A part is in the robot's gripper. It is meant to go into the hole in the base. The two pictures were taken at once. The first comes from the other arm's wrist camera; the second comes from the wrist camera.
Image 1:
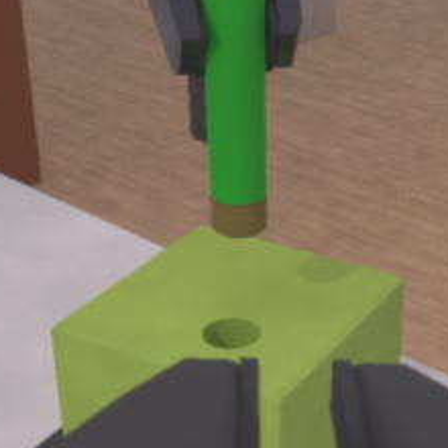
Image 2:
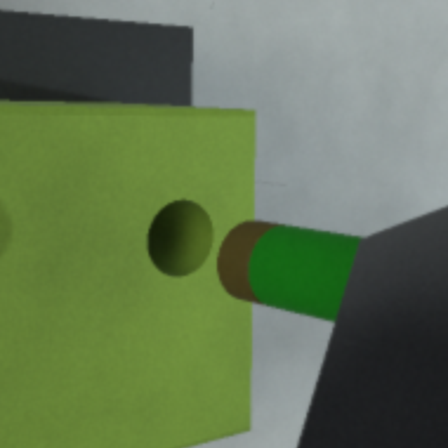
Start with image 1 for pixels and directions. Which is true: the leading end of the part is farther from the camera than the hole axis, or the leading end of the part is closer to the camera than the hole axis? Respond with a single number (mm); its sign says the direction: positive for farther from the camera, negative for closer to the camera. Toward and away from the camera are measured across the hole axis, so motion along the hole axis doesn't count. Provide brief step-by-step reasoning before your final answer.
Image 1: leading end at (239, 227), hole at (231, 333)
Image 2: leading end at (246, 259), hole at (181, 238)
Let g be the gap along the axis, d the offset away from image 1's camera, and s the offset to the right in image 1
s ≈ 3.1 mm
In image 1 it looks 28.0 mm out along the axis: 0.86 g + 0.52 d = 28.0
In image 2 it looks 12.4 mm out along the axis: 0.58 g - 0.56 d - 0.59 s = 12.4
Solving: g = 29.5 mm, d = 5.1 mm
Answer: 5.1
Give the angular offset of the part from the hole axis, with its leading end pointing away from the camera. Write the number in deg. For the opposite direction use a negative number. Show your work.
Leading end at (239, 227)
50 mm back along its center line: (234, 43)
If it were straight, that would be at (234, 43)
The difference has a component of 0.0 px closer to the camera
At about 1.27 px/mm, that's 0.0 / 1.27 = 0.0 mm
Its rear end leans asin(0.0 / 50) = 0° that way
Answer: 0
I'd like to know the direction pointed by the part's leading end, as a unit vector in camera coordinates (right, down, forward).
[-0.02, 0.87, 0.50]
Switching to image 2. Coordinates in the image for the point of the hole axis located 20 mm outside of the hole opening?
(240, 249)
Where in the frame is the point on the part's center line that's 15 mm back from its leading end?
(300, 270)
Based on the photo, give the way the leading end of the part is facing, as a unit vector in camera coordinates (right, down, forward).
[-0.75, -0.08, 0.65]
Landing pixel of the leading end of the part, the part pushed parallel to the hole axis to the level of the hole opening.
(156, 241)
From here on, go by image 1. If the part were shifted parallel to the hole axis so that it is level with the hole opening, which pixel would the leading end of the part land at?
(242, 323)
